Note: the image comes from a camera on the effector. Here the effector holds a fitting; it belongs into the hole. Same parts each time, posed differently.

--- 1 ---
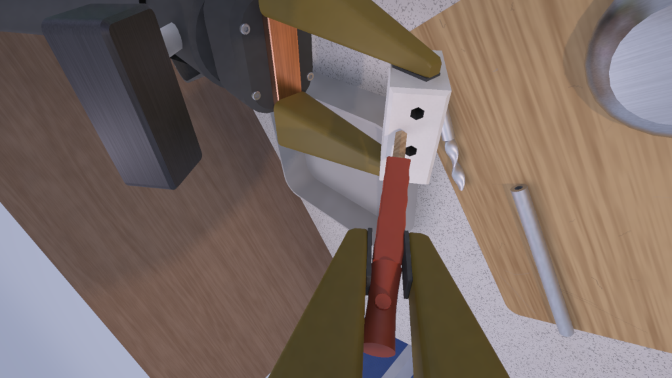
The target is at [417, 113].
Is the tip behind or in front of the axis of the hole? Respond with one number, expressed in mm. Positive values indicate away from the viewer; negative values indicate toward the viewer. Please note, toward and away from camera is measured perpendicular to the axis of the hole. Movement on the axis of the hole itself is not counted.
6.9

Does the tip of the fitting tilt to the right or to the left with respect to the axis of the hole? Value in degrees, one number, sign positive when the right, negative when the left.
4

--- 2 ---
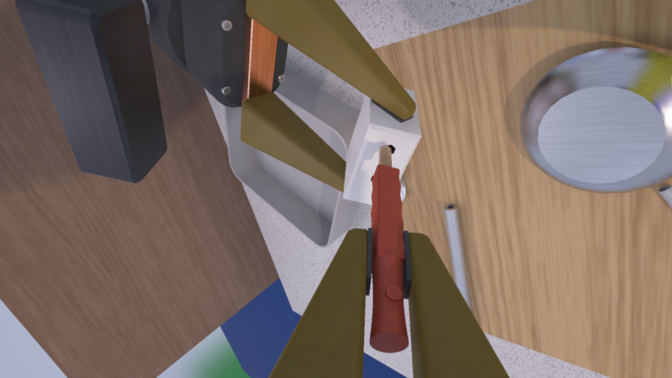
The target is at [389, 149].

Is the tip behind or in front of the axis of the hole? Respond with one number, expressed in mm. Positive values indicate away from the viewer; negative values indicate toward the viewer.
-2.5

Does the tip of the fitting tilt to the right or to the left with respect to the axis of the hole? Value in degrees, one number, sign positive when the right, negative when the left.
0

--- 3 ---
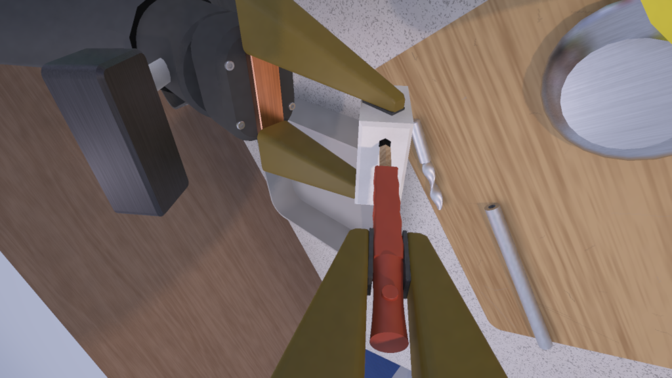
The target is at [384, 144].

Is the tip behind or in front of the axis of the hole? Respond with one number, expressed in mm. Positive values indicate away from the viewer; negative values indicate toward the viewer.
0.0

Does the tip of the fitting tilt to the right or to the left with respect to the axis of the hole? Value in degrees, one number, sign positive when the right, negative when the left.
0
